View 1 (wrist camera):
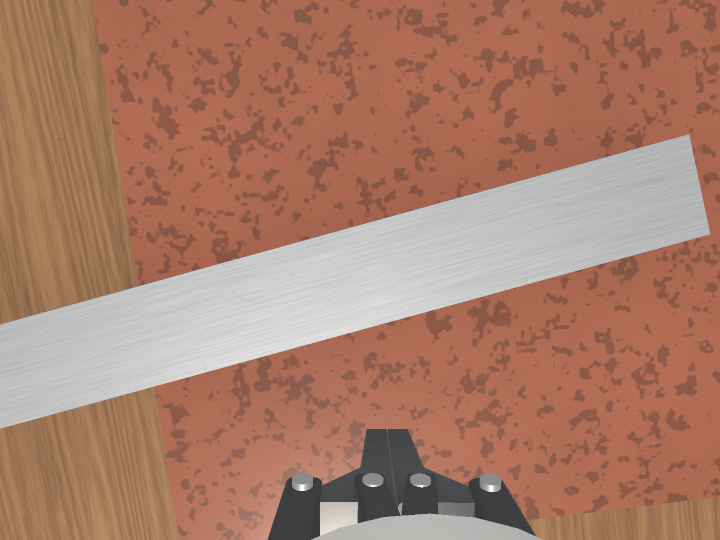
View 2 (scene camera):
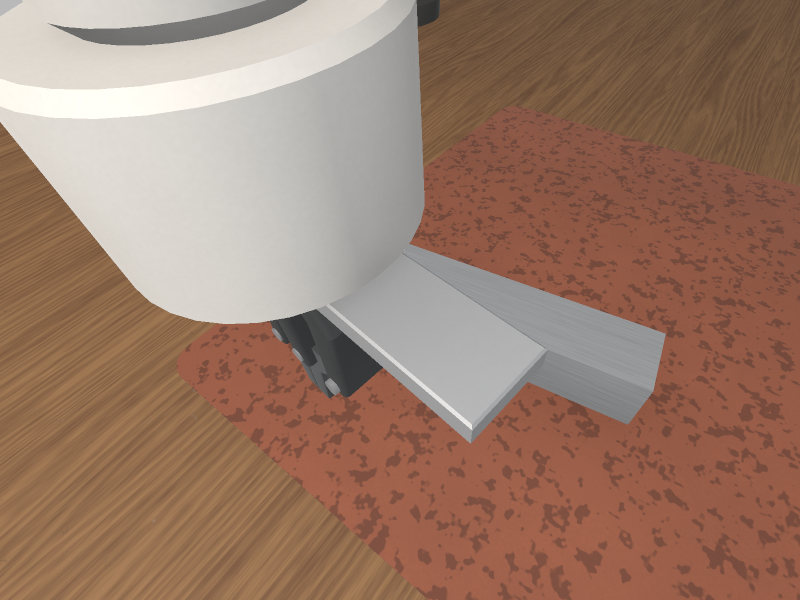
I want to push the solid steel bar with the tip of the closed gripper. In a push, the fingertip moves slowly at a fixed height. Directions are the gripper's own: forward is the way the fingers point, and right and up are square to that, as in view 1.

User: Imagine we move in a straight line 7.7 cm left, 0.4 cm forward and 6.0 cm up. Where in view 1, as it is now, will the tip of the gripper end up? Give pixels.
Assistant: (98, 235)

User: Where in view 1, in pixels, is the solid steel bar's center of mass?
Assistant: (337, 279)

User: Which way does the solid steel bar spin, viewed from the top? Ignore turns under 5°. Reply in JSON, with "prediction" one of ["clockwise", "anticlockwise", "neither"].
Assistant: {"prediction": "clockwise"}

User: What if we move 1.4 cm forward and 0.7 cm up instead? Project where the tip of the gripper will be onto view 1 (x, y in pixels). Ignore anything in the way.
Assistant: (384, 409)
